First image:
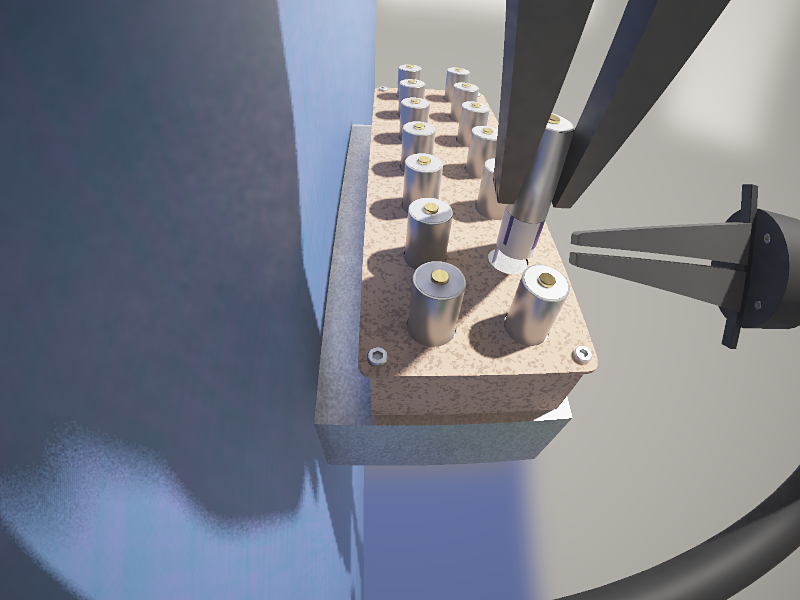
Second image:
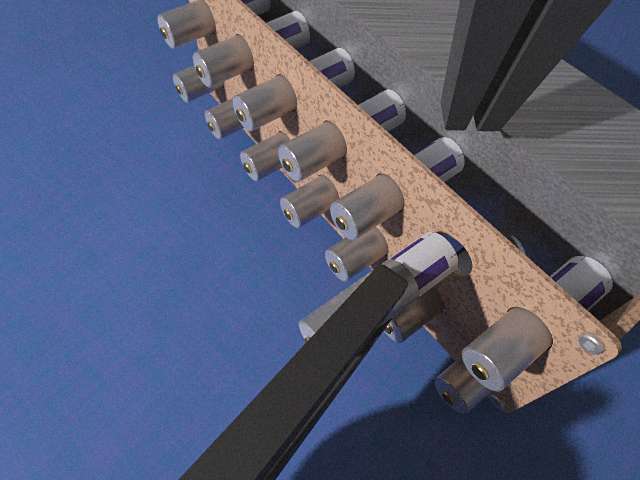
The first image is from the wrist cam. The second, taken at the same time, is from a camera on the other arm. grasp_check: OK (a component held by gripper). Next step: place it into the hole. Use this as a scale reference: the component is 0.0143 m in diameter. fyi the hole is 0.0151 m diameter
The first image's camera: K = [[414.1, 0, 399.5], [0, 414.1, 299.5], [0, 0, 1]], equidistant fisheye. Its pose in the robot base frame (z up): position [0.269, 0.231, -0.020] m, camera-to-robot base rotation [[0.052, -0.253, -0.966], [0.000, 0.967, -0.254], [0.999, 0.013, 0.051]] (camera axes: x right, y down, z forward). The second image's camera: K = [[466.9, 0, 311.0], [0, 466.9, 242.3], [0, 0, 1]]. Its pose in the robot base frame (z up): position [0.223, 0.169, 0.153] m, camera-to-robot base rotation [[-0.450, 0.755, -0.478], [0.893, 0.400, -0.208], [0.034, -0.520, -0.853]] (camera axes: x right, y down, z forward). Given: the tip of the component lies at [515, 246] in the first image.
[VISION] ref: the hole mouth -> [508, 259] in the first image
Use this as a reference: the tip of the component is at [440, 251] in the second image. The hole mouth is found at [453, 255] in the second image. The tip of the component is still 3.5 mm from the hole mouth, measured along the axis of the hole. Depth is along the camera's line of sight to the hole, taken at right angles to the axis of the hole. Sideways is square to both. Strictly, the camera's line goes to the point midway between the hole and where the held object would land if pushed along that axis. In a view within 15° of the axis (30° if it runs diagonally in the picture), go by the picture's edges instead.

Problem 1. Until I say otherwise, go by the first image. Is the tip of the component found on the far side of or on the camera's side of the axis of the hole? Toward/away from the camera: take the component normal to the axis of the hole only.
far side
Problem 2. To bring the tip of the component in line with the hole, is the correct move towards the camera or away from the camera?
towards
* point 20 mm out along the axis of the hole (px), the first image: [521, 215]
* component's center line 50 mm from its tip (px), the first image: [551, 120]
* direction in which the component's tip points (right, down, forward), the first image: [-0.05, 0.65, 0.76]
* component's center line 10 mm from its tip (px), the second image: [417, 267]
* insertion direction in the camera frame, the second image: [0.80, -0.50, 0.34]
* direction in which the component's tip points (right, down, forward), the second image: [0.80, -0.50, 0.34]
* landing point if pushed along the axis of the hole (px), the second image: [448, 245]
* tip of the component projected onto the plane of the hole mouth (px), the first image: [512, 254]
